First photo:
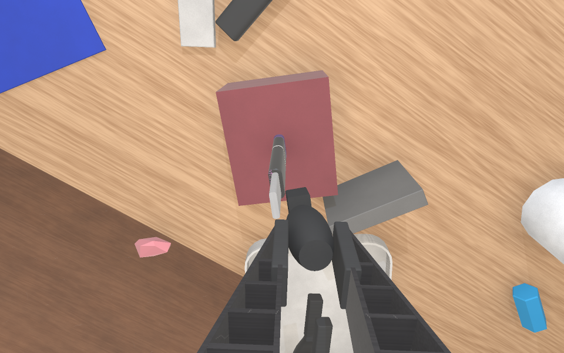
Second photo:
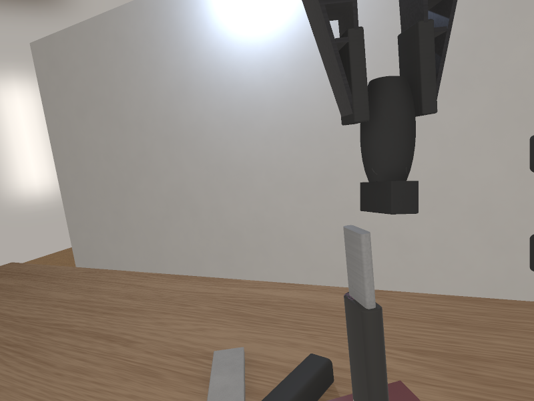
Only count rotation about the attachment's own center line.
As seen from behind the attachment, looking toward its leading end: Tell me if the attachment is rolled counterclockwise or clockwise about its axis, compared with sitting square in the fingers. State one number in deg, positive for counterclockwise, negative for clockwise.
10

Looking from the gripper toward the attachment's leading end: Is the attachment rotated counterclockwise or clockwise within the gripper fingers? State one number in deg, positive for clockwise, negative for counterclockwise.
-10

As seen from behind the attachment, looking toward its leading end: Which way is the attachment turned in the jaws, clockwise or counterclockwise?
counterclockwise

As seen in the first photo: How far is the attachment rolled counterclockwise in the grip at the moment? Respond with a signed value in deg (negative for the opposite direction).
10

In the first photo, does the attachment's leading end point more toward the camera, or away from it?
away
